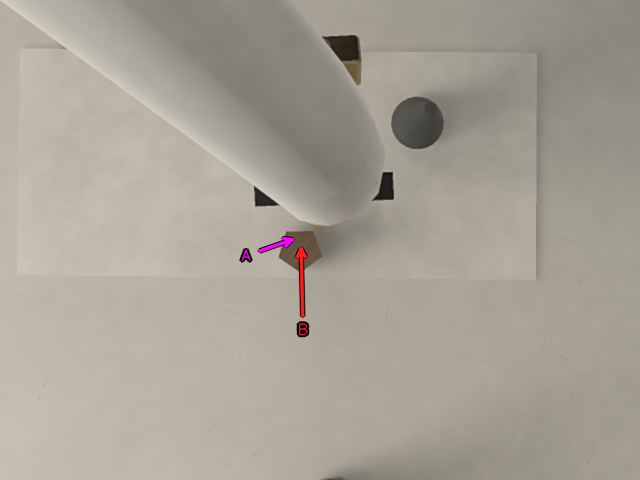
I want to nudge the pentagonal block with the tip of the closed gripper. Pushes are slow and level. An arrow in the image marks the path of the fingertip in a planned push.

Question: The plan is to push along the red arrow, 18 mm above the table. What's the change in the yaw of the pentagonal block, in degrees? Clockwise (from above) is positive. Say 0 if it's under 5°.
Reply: 0
